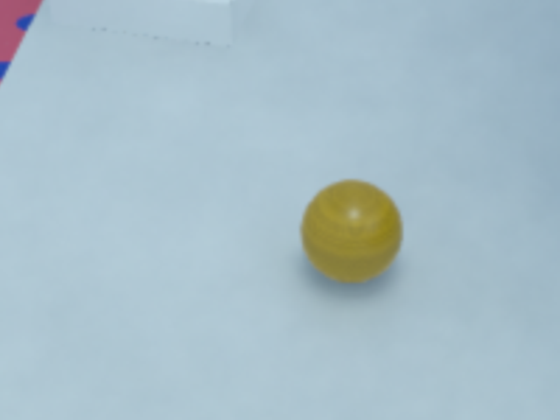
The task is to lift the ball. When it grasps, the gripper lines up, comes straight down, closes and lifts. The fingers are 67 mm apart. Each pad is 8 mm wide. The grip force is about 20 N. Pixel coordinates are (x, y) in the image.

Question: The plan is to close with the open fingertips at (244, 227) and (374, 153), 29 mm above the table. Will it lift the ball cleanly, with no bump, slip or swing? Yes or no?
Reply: No
